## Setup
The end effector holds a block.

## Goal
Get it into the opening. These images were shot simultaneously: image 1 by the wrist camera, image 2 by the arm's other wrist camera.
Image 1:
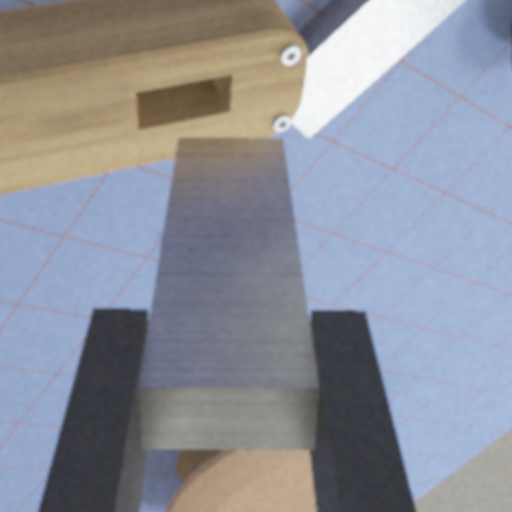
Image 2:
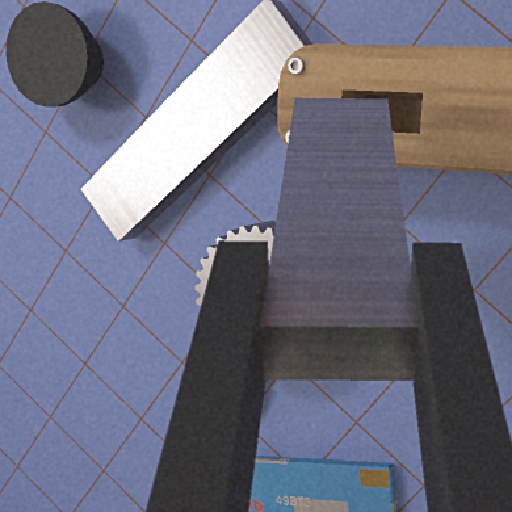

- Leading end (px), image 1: (230, 160)
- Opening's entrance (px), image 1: (184, 102)
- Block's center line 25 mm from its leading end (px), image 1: (230, 211)
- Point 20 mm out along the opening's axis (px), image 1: (217, 165)
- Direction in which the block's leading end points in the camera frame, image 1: [-0.01, -0.58, 0.82]
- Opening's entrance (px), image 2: (380, 111)
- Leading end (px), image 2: (341, 118)
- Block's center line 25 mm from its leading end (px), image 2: (340, 165)
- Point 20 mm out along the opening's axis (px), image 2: (352, 107)
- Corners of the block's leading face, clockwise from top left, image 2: (294, 98), (387, 99), (385, 138), (295, 137)
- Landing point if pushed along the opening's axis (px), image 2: (372, 121)
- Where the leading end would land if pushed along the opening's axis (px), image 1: (193, 90)
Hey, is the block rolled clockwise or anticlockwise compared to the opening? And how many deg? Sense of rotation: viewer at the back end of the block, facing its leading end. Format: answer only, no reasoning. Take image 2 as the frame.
Clockwise, 1 degree
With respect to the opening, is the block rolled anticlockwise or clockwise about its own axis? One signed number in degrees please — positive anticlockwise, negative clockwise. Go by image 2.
-1
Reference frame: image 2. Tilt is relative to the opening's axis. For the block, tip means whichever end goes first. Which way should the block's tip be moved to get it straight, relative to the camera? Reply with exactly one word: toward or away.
toward
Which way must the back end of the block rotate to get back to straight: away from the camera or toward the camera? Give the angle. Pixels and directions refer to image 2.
Away from the camera, 23°
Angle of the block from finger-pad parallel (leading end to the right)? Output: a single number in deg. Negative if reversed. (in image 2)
0
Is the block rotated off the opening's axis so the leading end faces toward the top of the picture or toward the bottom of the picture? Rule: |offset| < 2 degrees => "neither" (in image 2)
Up
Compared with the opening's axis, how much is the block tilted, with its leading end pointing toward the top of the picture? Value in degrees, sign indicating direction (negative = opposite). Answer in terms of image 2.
20
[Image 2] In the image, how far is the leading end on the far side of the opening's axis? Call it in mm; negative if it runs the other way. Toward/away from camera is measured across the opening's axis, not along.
2
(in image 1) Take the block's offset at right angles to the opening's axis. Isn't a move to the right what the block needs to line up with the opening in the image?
No
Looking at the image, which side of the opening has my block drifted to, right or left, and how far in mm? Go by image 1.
Right, 3 mm
